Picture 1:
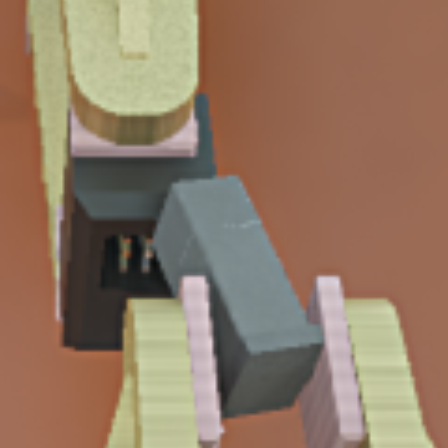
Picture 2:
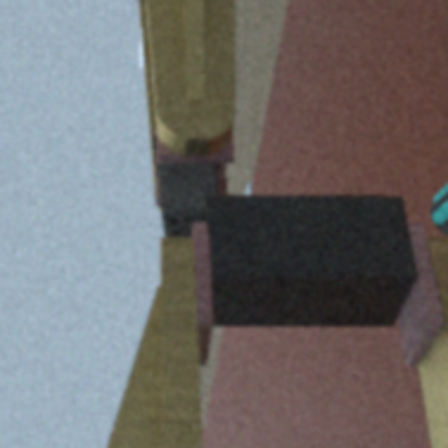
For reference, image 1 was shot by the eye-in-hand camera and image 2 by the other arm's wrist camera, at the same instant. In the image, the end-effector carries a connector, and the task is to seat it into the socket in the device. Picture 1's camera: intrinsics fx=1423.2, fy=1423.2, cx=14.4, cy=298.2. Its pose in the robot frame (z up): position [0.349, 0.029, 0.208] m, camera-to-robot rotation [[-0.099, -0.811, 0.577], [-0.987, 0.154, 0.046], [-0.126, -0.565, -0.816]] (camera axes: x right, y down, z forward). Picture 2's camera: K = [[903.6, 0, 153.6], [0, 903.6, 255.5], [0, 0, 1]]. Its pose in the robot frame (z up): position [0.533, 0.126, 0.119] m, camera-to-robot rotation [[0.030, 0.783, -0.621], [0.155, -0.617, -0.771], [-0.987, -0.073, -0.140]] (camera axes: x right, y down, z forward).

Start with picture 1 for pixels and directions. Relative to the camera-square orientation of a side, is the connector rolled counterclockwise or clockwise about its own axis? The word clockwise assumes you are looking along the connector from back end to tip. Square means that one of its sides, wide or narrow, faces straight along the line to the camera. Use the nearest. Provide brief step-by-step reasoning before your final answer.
Across its tip, its midline runs from (160, 213) to (227, 204)
Square to the camera, that would run from (160, 224) to (227, 193)
So it's rolled about 29° clockwise
Answer: Clockwise
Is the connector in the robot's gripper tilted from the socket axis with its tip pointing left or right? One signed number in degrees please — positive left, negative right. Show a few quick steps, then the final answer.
Tip at (193, 208)
20 mm back along its center line: (266, 368)
If it were straight, that would be at (210, 376)
The difference has a component of 56.1 px right
At about 10.74 px/mm, that's 56.1 / 10.74 = 5.2 mm
Its back end leans asin(5.2 / 20) = 15° that way, so its tip points left
Answer: 15
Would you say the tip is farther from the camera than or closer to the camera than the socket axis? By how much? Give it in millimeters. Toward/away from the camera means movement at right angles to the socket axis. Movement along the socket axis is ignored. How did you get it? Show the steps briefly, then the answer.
Picture 1: tip at (193, 208), socket at (137, 263)
Picture 2: tip at (192, 225), socket at (265, 215)
Let g be the gap along the axis, d the offset away from picture 1's camera, and s the offset to the right in picture 1
s ≈ 6.3 mm
In picture 1 it looks -5.2 mm out along the axis: 0.81 g + 0.58 d - 0.01 s = -5.2
In picture 2 it looks -11.9 mm across the axis (right is positive): 0.95 d - 0.32 s = -11.9
Solving: g = 1.1 mm, d = -10.4 mm
Answer: Closer, 10.4 mm
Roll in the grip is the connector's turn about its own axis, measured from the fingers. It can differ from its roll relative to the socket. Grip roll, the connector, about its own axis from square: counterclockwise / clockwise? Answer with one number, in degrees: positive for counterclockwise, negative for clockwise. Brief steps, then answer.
Across its tip, its midline runs from (160, 213) to (227, 204)
Square in the fingers, that would run from (159, 216) to (228, 201)
So it's rolled about 8° clockwise
Answer: -8
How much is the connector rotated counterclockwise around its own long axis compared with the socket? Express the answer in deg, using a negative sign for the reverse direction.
-8
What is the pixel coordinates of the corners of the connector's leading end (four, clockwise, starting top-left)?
(171, 180), (240, 173), (214, 235), (149, 243)
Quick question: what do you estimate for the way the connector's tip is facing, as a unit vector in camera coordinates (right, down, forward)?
[-0.27, -0.79, 0.55]
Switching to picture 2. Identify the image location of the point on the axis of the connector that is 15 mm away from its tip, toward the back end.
(187, 171)
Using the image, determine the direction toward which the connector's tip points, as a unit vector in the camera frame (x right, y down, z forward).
[0.03, 0.66, -0.75]
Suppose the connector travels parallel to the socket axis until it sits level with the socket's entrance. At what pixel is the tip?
(193, 231)
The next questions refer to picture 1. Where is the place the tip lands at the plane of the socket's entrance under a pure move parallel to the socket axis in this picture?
(192, 199)
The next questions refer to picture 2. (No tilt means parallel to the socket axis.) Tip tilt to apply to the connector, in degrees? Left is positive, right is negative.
+3°
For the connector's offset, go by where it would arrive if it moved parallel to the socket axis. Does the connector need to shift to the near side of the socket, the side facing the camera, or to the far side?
near
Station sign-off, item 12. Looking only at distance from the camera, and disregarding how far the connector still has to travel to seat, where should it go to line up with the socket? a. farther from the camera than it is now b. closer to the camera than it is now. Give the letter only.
b
